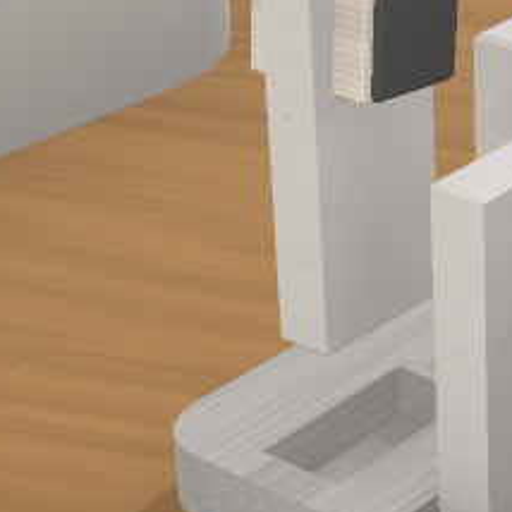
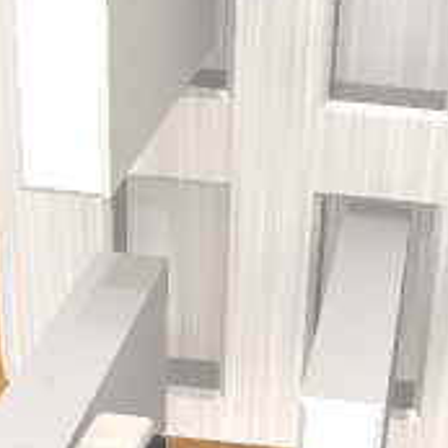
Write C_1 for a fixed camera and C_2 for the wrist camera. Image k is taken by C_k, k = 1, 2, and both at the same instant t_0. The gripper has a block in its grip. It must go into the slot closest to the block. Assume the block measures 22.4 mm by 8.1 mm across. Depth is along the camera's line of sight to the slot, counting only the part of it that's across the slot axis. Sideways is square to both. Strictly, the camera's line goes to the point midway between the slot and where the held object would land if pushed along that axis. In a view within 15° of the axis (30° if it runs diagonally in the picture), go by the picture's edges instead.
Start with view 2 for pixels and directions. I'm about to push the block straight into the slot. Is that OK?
Yes. It's lined up and straight, so guide it straight in.
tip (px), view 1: (361, 318)
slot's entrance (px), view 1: (369, 416)
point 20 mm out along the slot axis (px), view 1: (363, 288)
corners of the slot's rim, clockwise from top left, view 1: (260, 444), (397, 360), (472, 389), (337, 478)
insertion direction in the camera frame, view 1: [-0.01, 0.90, 0.43]
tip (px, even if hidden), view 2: (134, 340)
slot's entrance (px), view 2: (165, 290)
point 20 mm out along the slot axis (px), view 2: (130, 359)
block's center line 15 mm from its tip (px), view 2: (104, 398)
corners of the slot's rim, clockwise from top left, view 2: (109, 179), (222, 190), (217, 393), (113, 382)
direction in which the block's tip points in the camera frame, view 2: [0.08, -0.51, 0.86]
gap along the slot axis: 15.1 mm
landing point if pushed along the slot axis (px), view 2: (160, 289)
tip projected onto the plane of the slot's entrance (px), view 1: (366, 414)
